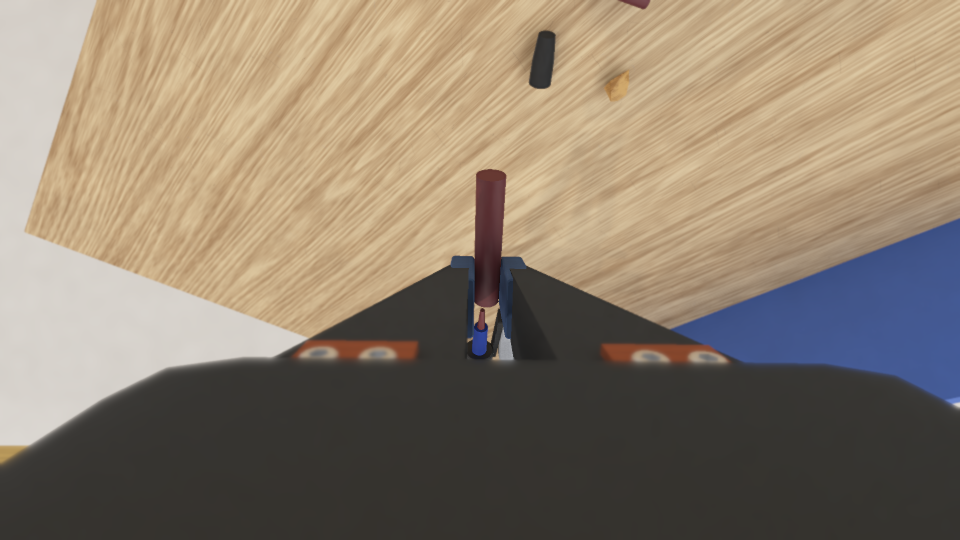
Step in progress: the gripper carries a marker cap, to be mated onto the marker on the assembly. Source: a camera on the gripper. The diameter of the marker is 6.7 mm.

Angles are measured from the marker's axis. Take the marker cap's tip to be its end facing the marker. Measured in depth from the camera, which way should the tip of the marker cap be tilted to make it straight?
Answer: Away from the camera
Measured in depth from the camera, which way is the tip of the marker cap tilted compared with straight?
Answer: Toward the camera
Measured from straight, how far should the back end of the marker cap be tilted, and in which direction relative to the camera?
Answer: 9°, toward the camera
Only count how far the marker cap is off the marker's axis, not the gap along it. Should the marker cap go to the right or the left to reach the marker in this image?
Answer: The left
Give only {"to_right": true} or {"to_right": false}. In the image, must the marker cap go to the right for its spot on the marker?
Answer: {"to_right": false}
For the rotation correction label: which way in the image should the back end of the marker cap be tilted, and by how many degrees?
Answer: Right, 2°
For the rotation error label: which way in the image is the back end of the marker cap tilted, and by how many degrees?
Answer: Left, 2°
